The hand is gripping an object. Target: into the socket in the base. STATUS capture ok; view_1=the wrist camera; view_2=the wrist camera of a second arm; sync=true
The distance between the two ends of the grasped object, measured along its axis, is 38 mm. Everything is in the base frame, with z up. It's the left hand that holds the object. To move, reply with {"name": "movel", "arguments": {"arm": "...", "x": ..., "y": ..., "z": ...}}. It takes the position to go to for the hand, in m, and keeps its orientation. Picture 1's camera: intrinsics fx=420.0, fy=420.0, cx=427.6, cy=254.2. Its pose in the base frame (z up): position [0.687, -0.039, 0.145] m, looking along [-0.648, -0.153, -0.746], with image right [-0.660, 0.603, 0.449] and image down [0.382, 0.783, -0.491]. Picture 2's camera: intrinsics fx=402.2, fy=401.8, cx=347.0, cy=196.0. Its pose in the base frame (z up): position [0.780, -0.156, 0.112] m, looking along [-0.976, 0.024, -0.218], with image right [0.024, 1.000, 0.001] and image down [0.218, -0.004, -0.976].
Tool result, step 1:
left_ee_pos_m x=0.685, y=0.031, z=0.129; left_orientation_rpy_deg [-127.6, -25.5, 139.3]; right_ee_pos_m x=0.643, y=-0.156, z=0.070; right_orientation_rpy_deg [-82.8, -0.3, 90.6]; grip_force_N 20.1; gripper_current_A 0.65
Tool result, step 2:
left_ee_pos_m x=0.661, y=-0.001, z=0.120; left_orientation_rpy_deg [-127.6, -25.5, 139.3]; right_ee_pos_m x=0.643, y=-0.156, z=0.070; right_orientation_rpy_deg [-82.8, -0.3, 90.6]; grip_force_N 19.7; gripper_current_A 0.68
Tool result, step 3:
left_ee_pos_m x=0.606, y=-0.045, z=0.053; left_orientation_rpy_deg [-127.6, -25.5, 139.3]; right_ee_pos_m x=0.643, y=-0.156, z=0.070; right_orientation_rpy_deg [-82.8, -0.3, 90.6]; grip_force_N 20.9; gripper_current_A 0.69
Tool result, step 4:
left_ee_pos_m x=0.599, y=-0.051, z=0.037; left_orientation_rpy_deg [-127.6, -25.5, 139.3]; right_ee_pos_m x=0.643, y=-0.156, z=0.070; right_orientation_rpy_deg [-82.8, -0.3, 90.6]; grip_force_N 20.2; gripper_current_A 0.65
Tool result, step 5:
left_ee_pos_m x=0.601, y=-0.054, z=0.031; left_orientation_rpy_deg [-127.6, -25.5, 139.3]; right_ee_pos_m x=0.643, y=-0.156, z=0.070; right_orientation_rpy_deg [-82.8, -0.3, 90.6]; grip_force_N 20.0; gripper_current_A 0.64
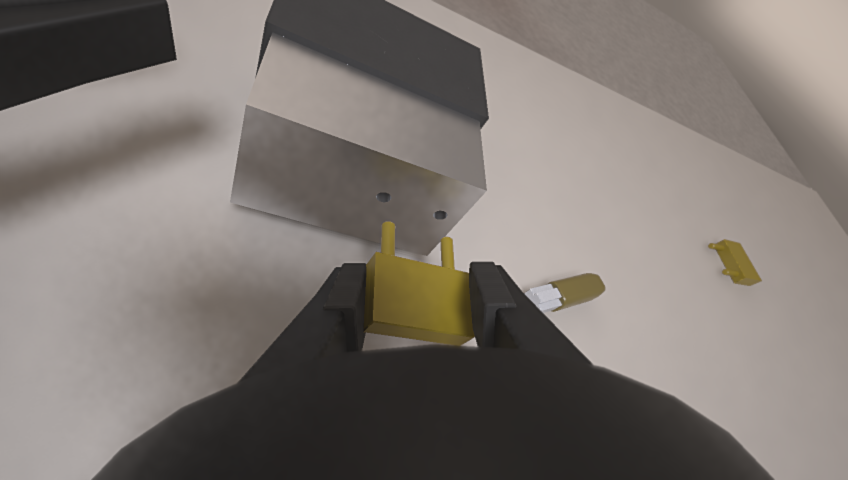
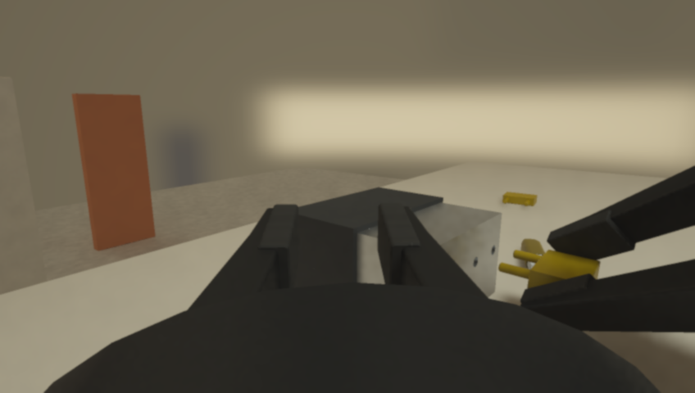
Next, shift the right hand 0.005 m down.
{"name": "movel", "arguments": {"arm": "right", "x": 0.643, "y": -0.156, "z": 0.065}}
